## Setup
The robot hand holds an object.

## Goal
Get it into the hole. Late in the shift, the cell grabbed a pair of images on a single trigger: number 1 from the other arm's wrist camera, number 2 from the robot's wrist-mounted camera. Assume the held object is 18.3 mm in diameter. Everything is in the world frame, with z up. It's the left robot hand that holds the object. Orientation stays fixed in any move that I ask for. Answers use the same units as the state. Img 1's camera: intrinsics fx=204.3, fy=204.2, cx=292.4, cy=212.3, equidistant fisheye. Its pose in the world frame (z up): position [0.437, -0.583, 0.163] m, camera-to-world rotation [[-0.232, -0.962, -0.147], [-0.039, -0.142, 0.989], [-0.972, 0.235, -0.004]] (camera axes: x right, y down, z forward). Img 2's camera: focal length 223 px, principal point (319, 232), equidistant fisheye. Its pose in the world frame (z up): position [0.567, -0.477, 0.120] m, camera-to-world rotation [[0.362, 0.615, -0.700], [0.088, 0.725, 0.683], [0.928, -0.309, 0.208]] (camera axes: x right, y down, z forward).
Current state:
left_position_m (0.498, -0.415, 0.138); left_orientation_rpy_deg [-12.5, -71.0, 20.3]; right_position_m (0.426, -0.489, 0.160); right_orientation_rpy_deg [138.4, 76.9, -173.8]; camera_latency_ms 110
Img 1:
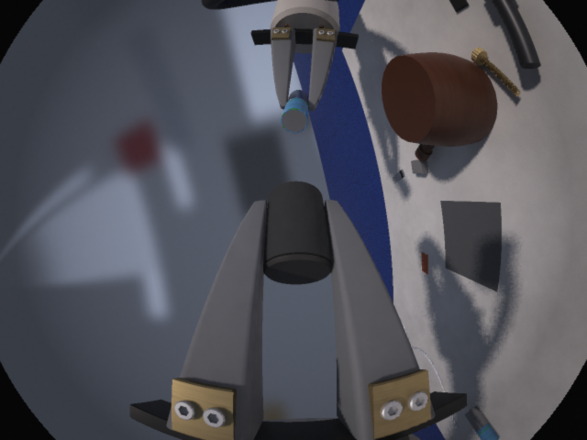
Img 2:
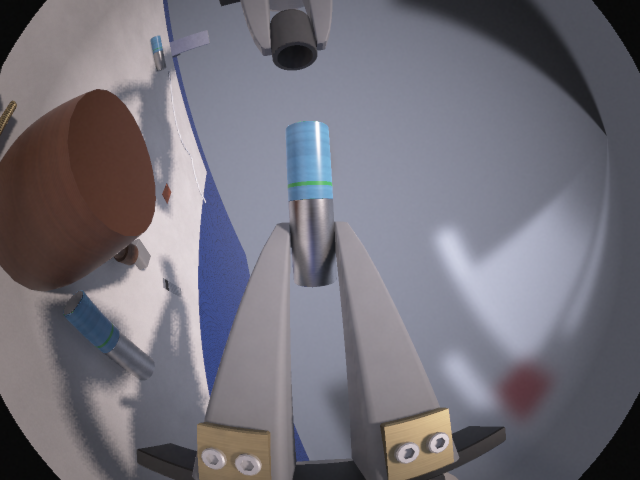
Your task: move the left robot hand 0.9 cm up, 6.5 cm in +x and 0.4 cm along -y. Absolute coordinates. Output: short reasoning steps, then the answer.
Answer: Now at (0.498, -0.415, 0.138)
Move by (0.065, -0.004, 0.009)
x: 0.498 + 0.065 = 0.563
y: -0.415 - 0.004 = -0.419
z: 0.138 + 0.009 = 0.147
So: (0.563, -0.419, 0.147)
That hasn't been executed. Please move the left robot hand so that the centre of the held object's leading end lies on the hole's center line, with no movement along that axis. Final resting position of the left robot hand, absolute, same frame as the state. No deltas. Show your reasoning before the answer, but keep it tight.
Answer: Now at (0.498, -0.415, 0.138)
Move by (-0.011, 0.010, 0.003)
x: 0.498 - 0.011 = 0.487
y: -0.415 + 0.010 = -0.405
z: 0.138 + 0.003 = 0.141
So: (0.487, -0.405, 0.141)
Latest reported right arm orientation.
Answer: [138.4, 76.9, -173.8]
